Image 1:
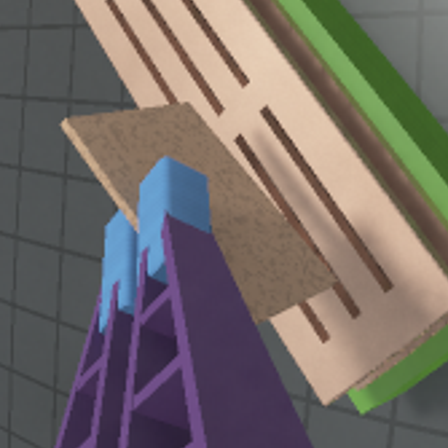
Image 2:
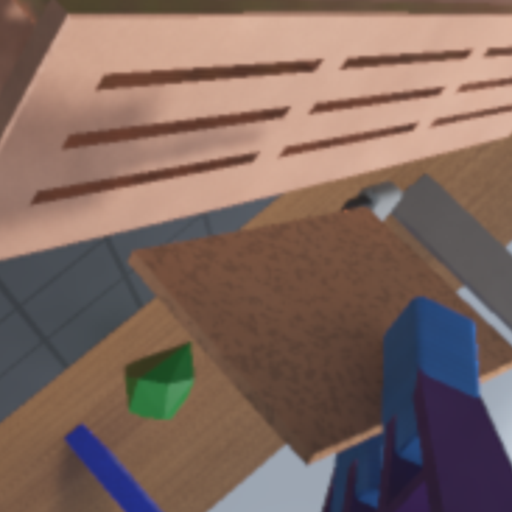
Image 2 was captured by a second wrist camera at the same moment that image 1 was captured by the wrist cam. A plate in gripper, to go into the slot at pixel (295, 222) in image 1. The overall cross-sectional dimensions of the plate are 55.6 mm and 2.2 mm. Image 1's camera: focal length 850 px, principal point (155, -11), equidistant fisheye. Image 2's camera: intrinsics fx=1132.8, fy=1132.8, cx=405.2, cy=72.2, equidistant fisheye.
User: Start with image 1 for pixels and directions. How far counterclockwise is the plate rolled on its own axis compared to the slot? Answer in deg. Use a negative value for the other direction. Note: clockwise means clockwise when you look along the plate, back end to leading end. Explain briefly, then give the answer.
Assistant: Across its leading end, its midline runs from (187, 105) to (334, 283)
Matched to the slot, that would run from (190, 101) to (330, 287)
So it's rolled about 3° counterclockwise
Answer: +3
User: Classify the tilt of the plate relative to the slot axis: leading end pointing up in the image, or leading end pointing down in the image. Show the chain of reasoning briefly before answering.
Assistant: Leading end at (258, 191)
30 mm back along its center line: (169, 216)
If it were straight, that would be at (167, 197)
The difference has a component of 19.2 px down in the image
At about 4.97 px/mm, that's 19.2 / 4.97 = 3.9 mm
Its back end leans asin(3.9 / 30) = 7° that way, so its leading end points up in the image
Answer: up
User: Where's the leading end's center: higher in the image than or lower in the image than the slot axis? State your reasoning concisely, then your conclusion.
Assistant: Leading end at (258, 191), slot at (295, 222)
Gap along the axis ≈ 17.8 mm
Pushed straight in, it lands at (302, 187)
Its miss has a component of 34.6 px up in the image
Scale that way ≈ 4.07 px/mm
Offset = 34.6 / 4.07 = 8.5 mm
Answer: higher
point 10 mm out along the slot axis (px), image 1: (271, 226)
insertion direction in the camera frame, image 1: [0.69, 0.13, 0.71]
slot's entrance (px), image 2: (189, 125)
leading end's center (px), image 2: (259, 230)
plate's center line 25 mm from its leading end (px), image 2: (364, 338)
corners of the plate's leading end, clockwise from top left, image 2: (133, 249), (365, 205), (359, 215), (127, 260)
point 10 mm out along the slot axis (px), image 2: (230, 168)
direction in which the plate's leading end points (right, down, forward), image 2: [-0.68, -0.59, 0.44]
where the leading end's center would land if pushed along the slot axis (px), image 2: (189, 155)
